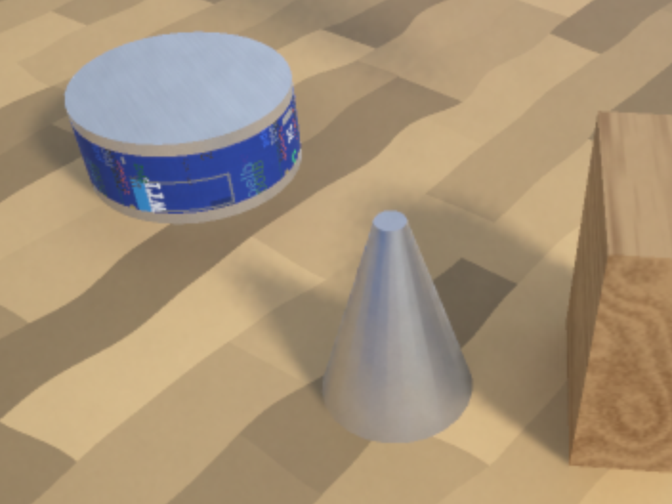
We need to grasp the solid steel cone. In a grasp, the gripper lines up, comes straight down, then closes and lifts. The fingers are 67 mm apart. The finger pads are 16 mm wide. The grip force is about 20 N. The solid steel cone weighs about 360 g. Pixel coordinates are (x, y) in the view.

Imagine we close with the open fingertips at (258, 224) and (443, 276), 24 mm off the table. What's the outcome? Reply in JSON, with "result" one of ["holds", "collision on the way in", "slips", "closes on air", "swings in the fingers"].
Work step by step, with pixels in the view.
Way in: clear.
Between the pads: nothing. They close 3 mm to the side of it.
Answer: {"result": "closes on air"}
